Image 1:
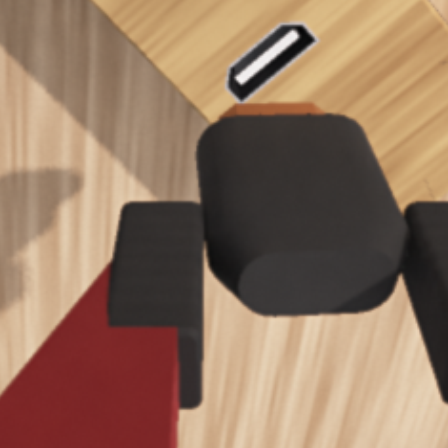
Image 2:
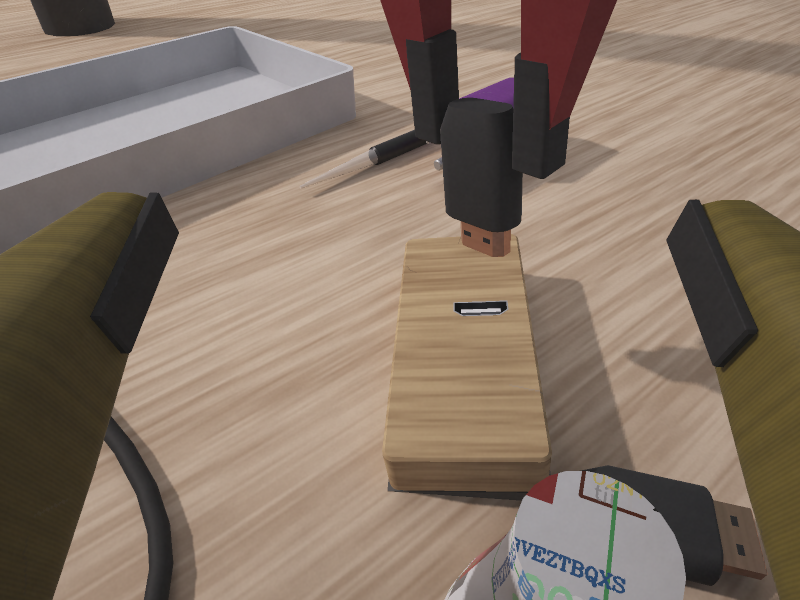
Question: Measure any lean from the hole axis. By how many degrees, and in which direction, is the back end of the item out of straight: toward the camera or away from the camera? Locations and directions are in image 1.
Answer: 4°, away from the camera

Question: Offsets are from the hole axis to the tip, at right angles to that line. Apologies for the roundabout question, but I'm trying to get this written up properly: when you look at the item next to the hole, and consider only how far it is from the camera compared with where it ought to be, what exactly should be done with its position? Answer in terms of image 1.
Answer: Move it closer to the camera

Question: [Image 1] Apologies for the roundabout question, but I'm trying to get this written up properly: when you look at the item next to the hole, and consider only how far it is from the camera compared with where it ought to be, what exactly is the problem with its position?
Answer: It's too far from the camera

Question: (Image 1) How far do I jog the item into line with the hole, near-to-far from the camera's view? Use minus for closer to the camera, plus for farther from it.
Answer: -1 mm

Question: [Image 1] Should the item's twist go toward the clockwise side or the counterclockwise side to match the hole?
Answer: counterclockwise

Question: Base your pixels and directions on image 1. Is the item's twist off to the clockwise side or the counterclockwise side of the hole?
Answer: clockwise

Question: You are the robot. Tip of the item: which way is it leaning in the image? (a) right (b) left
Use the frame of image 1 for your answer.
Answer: b
